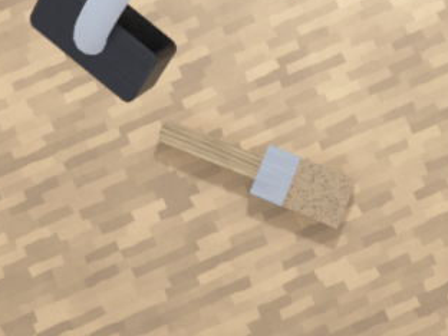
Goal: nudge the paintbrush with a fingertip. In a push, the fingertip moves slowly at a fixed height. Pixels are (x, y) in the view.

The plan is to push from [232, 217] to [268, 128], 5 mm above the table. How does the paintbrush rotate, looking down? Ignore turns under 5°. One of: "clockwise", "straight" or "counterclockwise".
clockwise
